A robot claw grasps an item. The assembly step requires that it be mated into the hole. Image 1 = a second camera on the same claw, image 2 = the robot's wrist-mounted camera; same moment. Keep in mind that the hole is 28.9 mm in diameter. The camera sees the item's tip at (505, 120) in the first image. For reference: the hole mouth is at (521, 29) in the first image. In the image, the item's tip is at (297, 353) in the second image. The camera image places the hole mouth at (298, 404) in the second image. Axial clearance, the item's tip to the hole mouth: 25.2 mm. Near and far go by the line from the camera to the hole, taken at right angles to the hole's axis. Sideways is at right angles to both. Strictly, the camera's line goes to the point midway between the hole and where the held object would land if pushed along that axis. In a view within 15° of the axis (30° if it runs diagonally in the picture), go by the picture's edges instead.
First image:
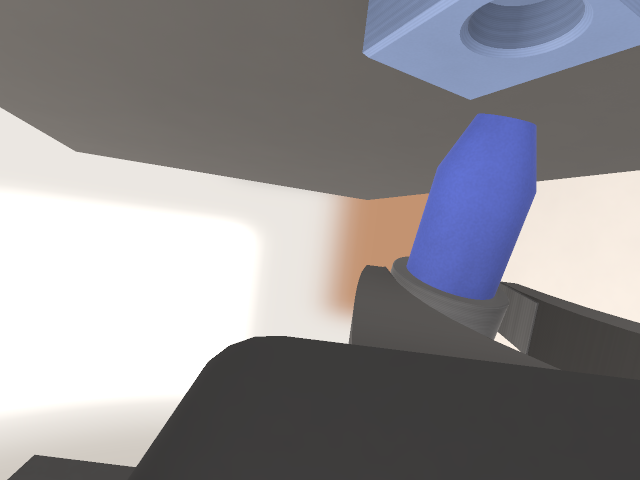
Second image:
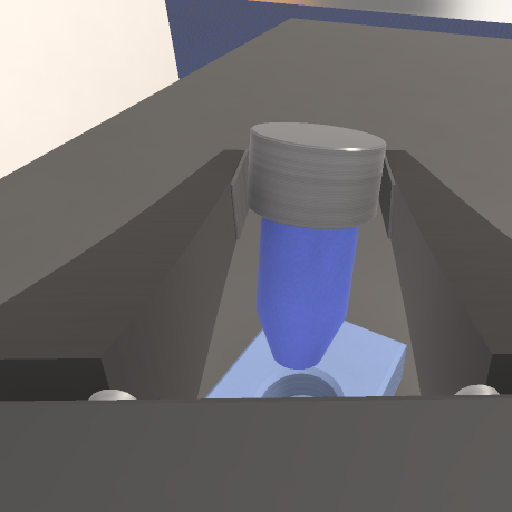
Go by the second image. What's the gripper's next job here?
Tilt the item's back end 7 deg left and 16 deg closer to the camera, pivoting on its leading end. Shift the item 0.2 cm closer to the camera. Then slide it straight in.
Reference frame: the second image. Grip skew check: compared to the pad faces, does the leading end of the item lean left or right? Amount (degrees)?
6 deg left
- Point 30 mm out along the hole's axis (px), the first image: (507, 135)
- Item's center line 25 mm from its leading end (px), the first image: (476, 203)
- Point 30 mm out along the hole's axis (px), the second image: (295, 349)
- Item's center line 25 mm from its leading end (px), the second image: (304, 285)
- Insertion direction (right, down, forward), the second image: [-0.02, 0.82, 0.57]
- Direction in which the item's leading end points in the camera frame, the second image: [-0.11, 0.94, 0.32]
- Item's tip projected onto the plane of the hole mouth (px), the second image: (299, 399)
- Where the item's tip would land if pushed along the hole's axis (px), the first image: (517, 33)
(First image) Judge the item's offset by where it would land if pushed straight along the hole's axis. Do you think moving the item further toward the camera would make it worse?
No
